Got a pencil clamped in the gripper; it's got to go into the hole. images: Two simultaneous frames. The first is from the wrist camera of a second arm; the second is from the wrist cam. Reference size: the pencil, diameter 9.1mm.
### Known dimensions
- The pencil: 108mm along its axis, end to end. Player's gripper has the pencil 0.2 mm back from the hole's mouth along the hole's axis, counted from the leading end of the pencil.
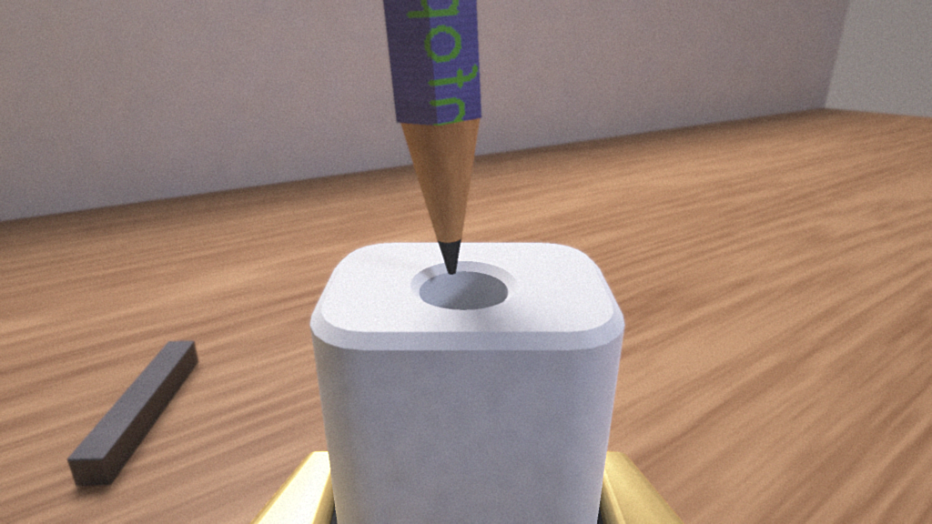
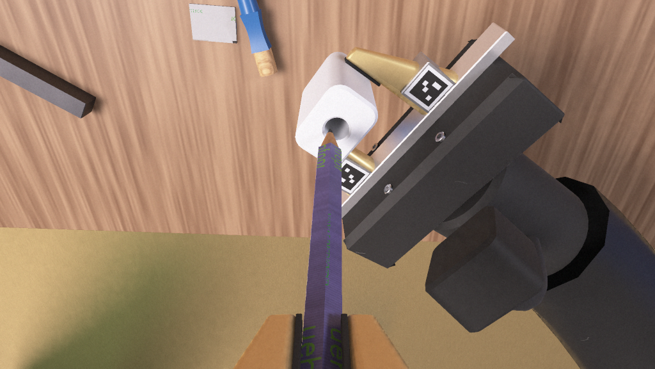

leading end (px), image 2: [330, 129]
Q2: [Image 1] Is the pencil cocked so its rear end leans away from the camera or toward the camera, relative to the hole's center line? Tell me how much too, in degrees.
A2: toward, 1°
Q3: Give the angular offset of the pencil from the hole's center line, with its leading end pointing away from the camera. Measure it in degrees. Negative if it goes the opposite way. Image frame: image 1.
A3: 1
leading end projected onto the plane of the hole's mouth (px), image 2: [330, 129]
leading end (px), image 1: [451, 272]
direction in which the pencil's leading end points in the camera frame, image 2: [0.03, -0.60, 0.80]
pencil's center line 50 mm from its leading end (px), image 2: [326, 218]
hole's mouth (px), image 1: [463, 283]
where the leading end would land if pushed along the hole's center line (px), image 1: [452, 274]
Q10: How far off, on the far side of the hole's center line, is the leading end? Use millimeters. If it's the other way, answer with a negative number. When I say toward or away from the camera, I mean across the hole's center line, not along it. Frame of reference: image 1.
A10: 2.2
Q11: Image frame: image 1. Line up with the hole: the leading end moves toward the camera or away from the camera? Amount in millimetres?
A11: toward, 2.2 mm
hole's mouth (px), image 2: [336, 130]
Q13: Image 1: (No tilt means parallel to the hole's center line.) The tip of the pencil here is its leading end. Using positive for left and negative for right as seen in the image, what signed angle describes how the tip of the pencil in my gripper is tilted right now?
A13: -3°
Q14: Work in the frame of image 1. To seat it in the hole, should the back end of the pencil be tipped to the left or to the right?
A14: right
